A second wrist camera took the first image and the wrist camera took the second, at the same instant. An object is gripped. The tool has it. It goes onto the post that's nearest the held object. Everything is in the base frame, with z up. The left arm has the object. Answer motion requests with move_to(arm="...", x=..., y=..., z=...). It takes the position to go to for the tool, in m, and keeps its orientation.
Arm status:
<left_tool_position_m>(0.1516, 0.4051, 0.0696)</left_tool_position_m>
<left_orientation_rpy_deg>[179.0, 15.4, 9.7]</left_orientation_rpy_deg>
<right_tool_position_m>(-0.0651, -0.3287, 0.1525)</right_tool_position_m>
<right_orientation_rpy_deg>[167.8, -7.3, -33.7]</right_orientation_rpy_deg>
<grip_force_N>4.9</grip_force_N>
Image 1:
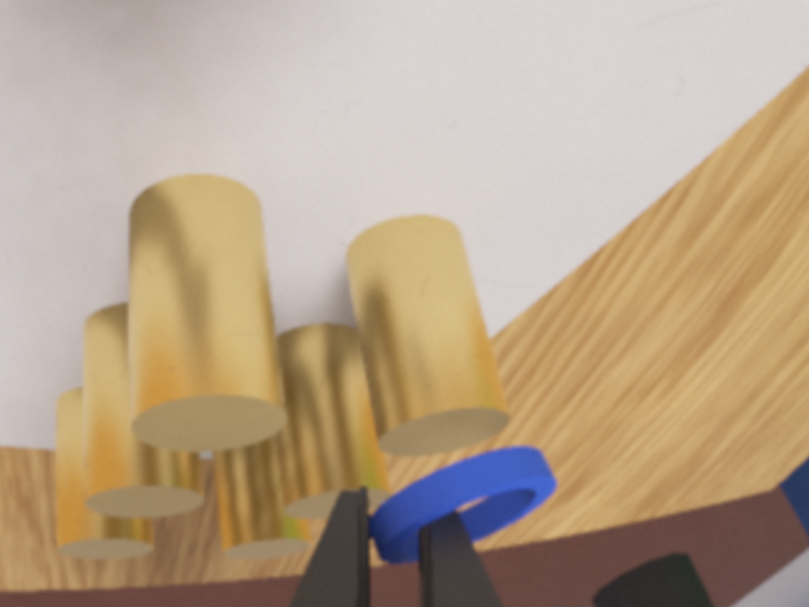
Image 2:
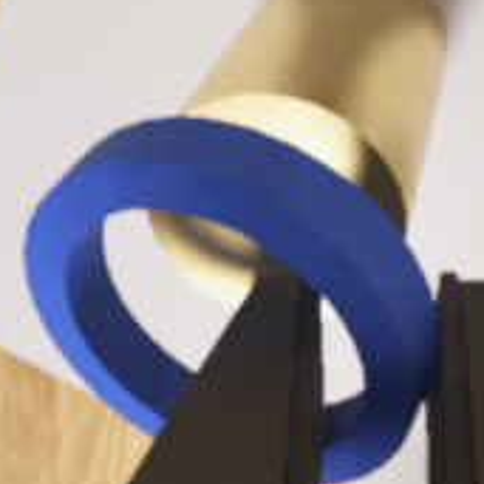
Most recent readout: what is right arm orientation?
[167.8, -7.3, -33.7]
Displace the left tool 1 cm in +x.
move_to(arm="left", x=0.1616, y=0.4051, z=0.0696)
